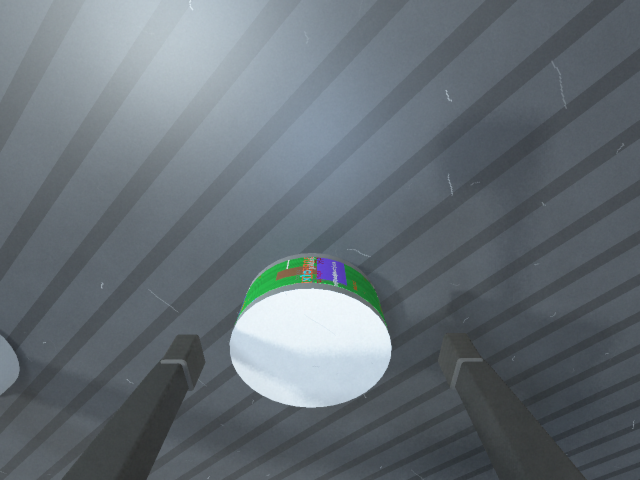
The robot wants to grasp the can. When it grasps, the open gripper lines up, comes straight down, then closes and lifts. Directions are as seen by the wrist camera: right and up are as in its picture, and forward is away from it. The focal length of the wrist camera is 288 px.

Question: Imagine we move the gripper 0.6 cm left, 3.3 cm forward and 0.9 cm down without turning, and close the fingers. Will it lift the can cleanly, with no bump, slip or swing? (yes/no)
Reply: yes

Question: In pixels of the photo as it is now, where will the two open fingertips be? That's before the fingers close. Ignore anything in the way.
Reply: (216, 343) and (406, 342)
